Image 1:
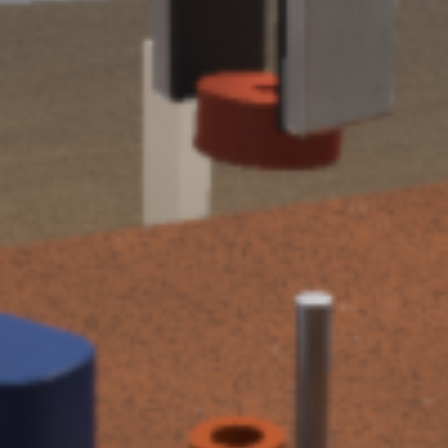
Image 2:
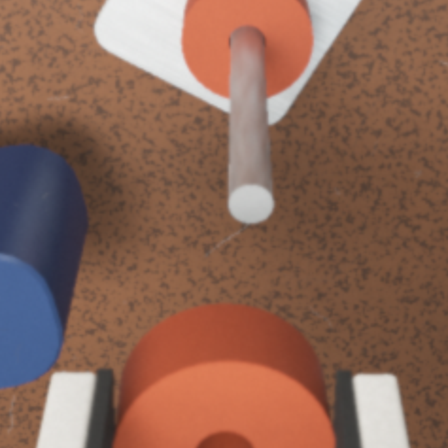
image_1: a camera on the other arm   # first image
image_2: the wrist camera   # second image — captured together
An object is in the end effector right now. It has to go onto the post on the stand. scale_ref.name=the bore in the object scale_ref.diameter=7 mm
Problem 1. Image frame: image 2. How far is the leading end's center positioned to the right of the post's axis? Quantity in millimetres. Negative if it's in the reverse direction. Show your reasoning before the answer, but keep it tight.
Leading end at [222, 391], post at [250, 204]
Gap along the axis ≈ 27.0 mm
Pushed straight on, it lands at [224, 255]
Its miss has a component of 26.6 px left
Scale that way ≈ 7.02 px/mm
Offset = 26.6 / 7.02 = 3.8 mm
Answer: -3.8
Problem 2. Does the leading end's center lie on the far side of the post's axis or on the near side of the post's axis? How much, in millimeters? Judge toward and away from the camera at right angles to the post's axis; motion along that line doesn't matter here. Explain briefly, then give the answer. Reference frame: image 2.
Image 2: leading end at [222, 391], post at [250, 204]
Image 1: leading end at [266, 152], post at [314, 299]
Let g be the gap along the axis, d the offset away from image 2's camera, and s the offset to the right in image 2
s ≈ -3.8 mm
In image 2 it looks 21.9 mm out along the axis: 0.55 g + 0.84 d + 0.02 s = 21.9
In image 1 it looks 24.2 mm out along the axis: 0.94 g - 0.24 d - 0.24 s = 24.2
Solving: g = 26.9 mm, d = 8.5 mm
Answer: far side, 8.5 mm
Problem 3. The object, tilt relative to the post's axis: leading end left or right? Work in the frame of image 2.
left
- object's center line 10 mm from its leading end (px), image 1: [272, 94]
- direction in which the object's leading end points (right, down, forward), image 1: [-0.10, 0.98, 0.16]
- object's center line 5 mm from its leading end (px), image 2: [223, 420]
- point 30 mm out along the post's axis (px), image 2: [254, 349]
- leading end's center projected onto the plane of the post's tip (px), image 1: [263, 304]
